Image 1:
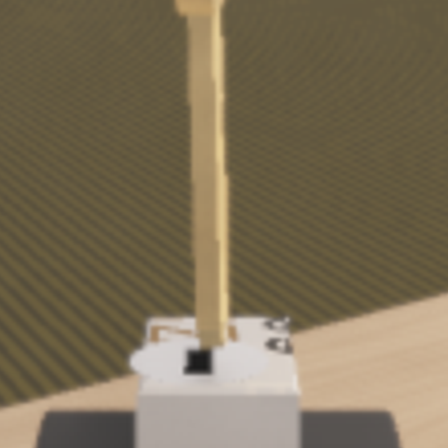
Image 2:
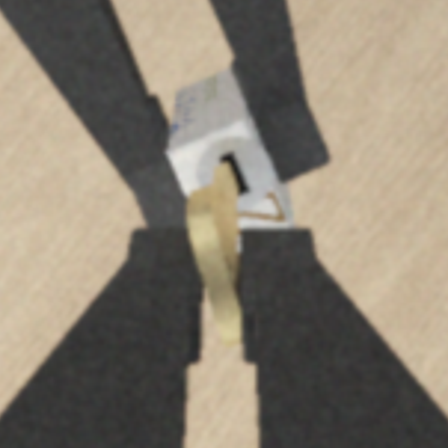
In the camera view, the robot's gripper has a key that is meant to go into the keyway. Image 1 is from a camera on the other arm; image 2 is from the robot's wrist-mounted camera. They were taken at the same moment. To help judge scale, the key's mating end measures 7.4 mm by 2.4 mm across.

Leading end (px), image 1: (213, 343)
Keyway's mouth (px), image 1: (199, 361)
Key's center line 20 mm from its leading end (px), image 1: (208, 141)
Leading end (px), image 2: (227, 181)
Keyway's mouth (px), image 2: (234, 174)
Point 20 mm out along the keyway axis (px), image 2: (236, 222)
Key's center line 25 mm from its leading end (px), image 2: (223, 224)
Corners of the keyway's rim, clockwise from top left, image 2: (217, 156), (233, 150), (251, 191), (236, 198)
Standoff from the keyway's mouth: 2 mm
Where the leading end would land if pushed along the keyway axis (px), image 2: (227, 178)
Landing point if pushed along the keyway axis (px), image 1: (213, 360)
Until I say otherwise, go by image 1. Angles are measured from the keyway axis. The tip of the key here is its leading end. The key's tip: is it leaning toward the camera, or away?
away
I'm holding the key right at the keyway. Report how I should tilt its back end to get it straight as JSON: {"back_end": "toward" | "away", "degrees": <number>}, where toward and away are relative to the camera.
{"back_end": "away", "degrees": 7.5}
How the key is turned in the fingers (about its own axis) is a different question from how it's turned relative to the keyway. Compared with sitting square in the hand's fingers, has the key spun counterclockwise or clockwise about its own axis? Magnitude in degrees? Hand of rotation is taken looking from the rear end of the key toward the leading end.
17.6° counterclockwise
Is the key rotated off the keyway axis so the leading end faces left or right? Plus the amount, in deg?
1.5° right
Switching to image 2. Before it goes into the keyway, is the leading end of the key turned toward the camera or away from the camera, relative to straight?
away
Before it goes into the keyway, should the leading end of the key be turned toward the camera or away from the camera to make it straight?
toward
